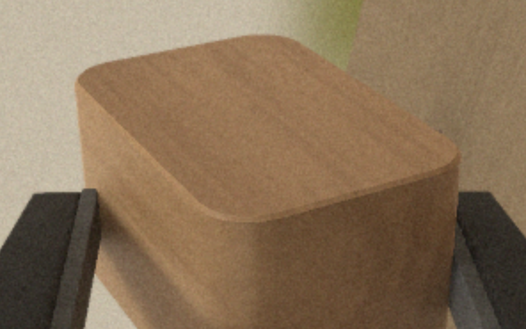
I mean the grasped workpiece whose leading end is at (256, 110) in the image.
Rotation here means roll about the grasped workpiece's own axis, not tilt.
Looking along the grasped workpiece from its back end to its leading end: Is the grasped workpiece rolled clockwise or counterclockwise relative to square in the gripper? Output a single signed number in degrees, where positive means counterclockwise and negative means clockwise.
-26
